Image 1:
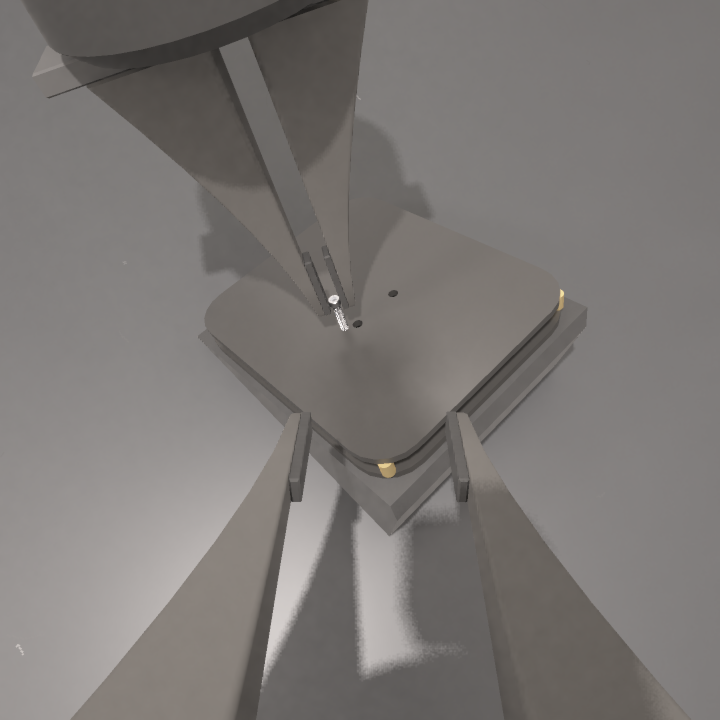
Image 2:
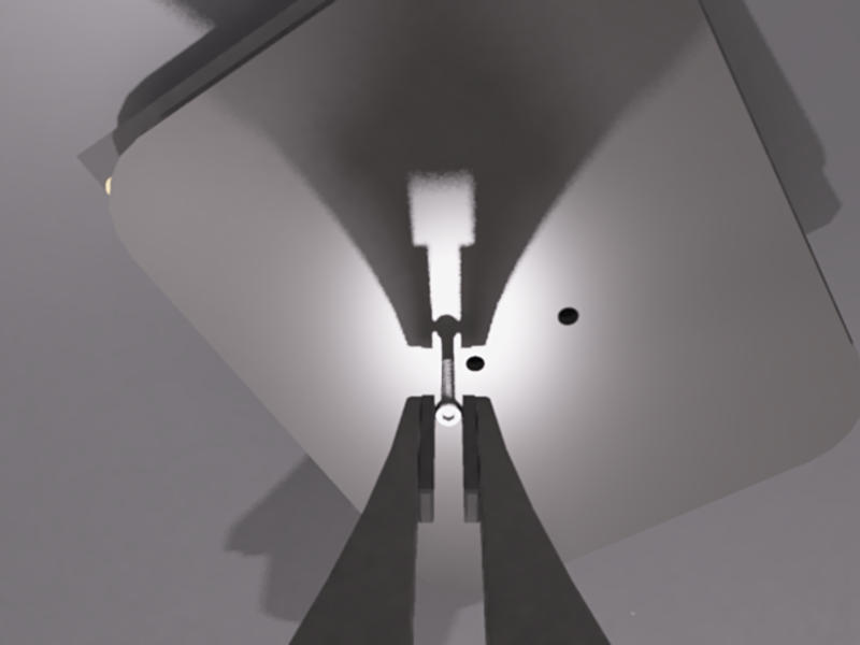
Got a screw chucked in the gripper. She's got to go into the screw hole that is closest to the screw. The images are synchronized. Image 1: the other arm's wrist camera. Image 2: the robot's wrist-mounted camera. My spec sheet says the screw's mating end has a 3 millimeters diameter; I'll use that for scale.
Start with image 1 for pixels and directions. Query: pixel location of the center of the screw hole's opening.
(357, 323)
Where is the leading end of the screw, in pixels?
(345, 328)
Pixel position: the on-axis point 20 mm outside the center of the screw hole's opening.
(343, 286)
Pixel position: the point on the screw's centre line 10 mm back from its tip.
(338, 310)
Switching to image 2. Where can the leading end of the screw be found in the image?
(448, 365)
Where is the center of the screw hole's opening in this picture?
(475, 363)
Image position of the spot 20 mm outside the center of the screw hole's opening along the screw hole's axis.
(478, 428)
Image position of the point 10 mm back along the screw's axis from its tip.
(448, 396)
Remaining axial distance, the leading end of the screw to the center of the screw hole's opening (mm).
0 mm
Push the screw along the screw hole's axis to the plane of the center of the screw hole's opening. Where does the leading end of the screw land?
(448, 364)
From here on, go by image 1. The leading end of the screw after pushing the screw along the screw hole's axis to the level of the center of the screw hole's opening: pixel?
(345, 328)
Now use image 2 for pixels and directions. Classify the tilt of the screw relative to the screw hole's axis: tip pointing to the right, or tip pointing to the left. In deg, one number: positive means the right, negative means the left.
0
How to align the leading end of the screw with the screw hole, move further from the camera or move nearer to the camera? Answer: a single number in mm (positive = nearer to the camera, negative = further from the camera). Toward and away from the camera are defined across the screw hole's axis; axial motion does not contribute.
0
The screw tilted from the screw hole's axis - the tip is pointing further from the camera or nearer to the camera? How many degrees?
0°
